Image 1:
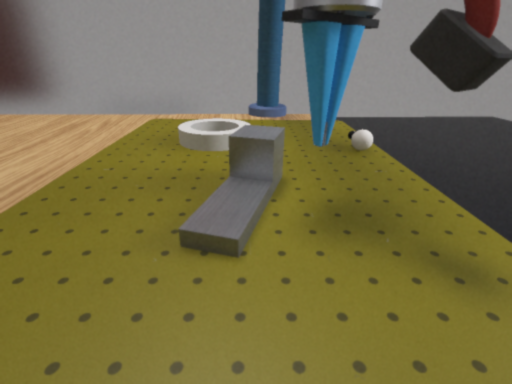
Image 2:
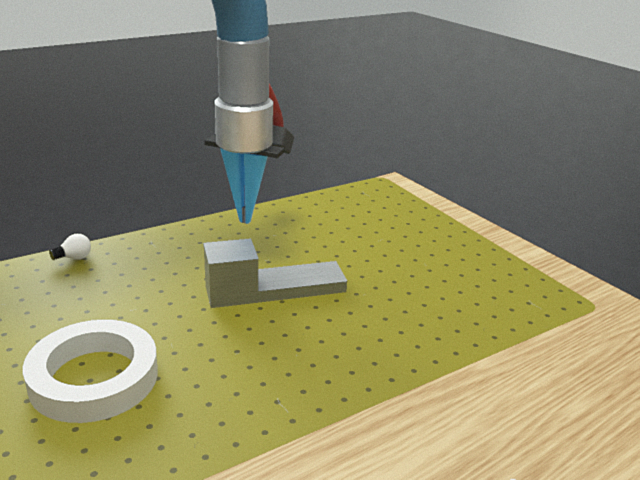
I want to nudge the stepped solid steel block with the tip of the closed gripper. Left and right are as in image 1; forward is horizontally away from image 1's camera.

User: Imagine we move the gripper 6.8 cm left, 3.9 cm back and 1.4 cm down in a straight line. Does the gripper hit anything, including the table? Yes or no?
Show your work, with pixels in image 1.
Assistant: Path of the gripper's tip: (320, 145) to (239, 176)
Height above the table: 5.5 cm to 4.1 cm
Nothing is in the way.
Answer: No
